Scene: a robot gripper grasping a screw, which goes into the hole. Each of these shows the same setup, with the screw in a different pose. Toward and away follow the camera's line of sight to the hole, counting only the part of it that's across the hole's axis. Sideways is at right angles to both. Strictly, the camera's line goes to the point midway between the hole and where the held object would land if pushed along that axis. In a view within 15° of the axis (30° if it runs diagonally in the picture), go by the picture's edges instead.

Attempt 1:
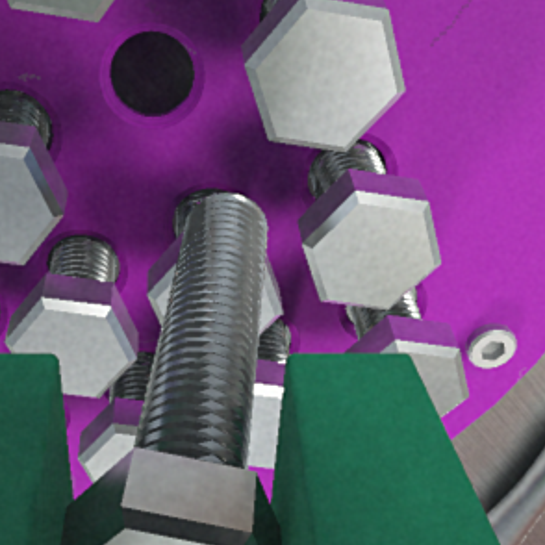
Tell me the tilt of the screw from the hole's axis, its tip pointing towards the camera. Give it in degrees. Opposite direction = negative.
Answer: 0
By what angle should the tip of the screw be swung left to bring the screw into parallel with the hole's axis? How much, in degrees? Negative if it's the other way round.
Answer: 7
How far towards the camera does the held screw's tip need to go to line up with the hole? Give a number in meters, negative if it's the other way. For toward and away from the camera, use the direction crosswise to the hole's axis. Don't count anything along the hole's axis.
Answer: 0.0076
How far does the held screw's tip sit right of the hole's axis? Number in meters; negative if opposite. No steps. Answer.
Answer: 0.0070
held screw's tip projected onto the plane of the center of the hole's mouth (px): (218, 145)
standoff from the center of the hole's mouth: 0.0187 m

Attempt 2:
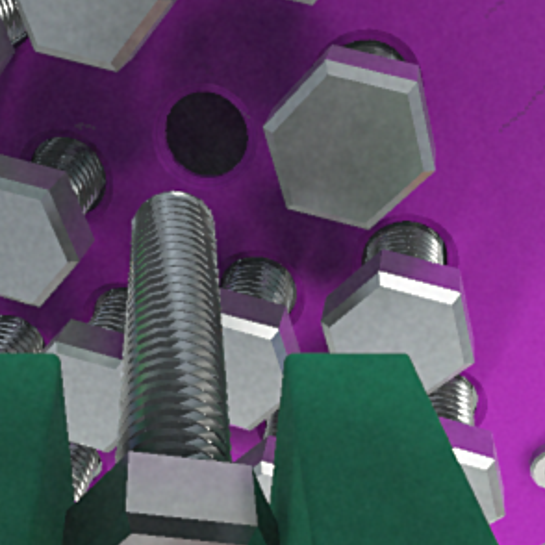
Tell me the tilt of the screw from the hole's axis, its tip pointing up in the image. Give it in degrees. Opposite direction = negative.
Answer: 5
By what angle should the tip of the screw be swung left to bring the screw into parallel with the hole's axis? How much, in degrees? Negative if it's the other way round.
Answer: -14
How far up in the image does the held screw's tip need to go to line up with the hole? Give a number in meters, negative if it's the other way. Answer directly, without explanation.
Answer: 0.0043
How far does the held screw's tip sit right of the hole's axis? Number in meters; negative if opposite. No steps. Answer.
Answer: -0.0001
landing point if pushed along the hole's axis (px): (202, 179)
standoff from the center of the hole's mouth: 0.0127 m

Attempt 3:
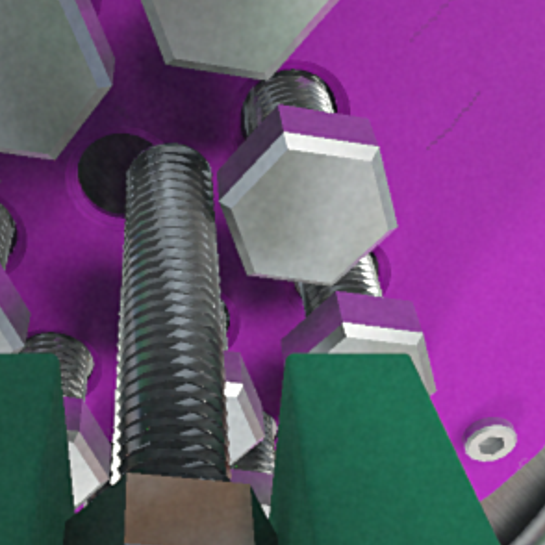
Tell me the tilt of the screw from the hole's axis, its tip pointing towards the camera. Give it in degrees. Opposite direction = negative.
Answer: 6
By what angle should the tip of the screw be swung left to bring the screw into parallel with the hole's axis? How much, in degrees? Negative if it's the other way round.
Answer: -1
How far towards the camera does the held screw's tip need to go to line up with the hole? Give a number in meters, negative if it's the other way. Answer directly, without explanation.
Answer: -0.0028
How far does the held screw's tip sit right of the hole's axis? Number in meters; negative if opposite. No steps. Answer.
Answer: 0.0043
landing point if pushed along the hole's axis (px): (169, 156)
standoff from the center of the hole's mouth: 0.0043 m

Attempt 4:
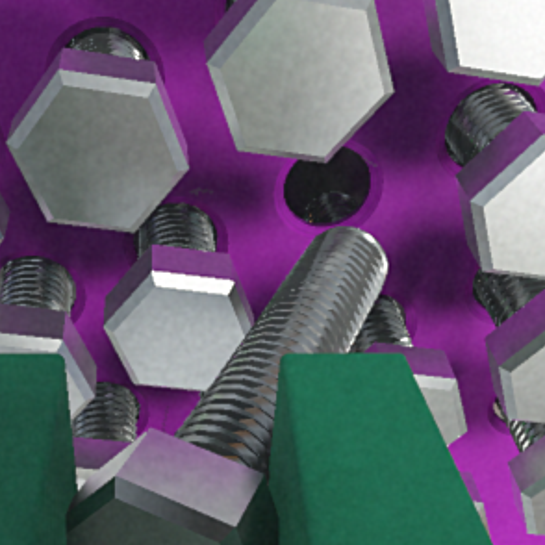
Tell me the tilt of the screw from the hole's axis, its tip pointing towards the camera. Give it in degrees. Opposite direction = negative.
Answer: -14
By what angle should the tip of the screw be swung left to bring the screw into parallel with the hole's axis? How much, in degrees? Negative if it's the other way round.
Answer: 21
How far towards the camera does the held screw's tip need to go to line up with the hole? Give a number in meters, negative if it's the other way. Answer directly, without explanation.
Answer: 0.0021
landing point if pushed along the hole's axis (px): (328, 210)
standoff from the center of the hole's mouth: 0.0107 m

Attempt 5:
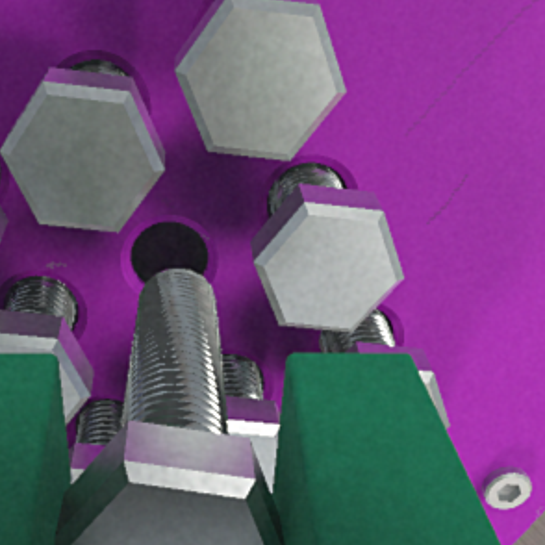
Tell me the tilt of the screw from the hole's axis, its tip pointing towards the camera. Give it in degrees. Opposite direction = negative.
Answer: -7
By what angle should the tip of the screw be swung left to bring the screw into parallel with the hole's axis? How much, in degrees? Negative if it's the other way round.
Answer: 0
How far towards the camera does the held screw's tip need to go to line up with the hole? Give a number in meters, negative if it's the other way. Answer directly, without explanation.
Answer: -0.0013
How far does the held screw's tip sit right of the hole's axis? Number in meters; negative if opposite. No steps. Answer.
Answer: 0.0009
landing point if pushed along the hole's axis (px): (177, 250)
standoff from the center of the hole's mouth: 0.0132 m

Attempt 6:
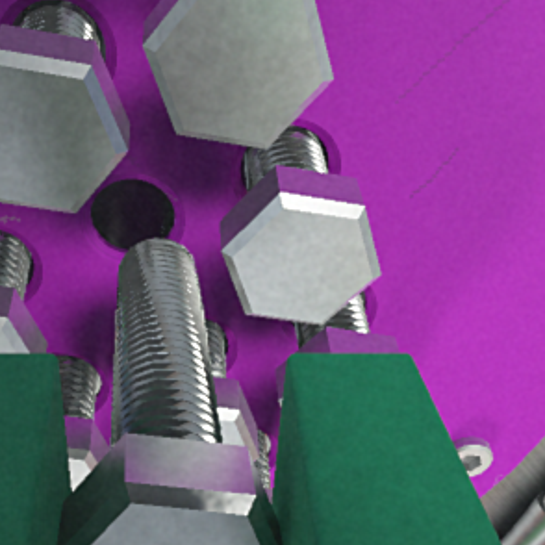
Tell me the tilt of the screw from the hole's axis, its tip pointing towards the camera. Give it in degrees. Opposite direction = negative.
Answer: -11
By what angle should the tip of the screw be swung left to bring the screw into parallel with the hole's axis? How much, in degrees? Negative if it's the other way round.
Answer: -1
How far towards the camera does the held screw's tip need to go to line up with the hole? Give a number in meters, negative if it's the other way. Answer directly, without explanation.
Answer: 0.0005
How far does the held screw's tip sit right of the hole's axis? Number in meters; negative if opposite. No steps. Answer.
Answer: 0.0028
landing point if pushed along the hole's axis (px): (158, 227)
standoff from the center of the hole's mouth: 0.0088 m

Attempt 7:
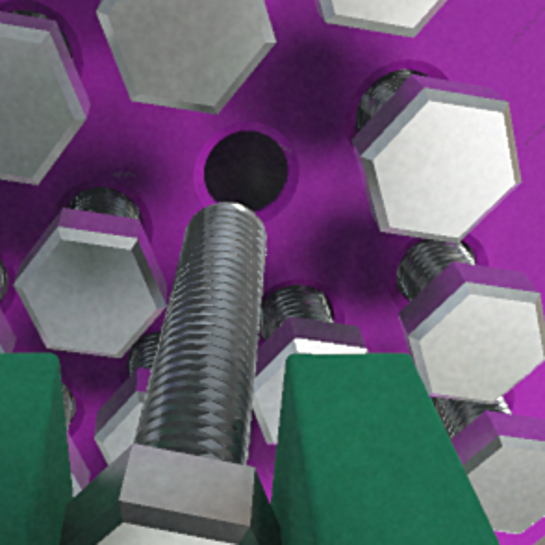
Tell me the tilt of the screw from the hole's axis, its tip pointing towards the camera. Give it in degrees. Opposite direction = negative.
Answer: 4
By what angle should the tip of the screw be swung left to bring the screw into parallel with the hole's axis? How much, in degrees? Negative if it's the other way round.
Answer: 8
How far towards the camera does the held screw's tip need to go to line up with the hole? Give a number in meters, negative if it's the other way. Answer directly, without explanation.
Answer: 0.0016
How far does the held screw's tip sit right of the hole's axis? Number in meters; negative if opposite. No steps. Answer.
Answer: -0.0030
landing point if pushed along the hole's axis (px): (220, 195)
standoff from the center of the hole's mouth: 0.0119 m

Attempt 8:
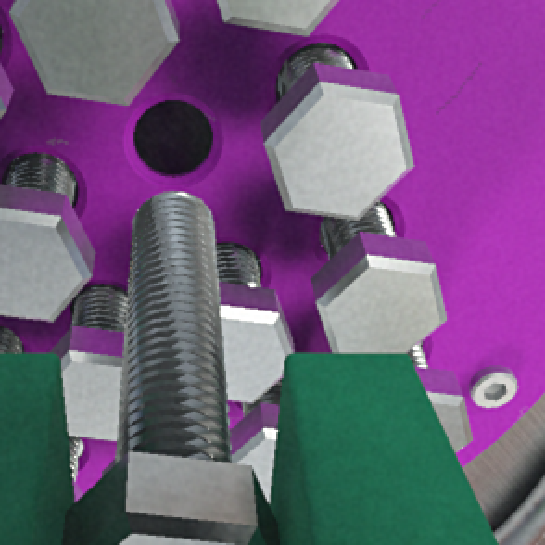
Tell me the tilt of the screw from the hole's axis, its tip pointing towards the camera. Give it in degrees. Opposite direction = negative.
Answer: 0
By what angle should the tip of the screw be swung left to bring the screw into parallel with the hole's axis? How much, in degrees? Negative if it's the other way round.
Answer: 0
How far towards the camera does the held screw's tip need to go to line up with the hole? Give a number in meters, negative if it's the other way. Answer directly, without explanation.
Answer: 0.0000
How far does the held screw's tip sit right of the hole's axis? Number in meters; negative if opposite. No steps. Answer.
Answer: 0.0000
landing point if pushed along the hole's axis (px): (173, 142)
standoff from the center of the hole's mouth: 0.0192 m
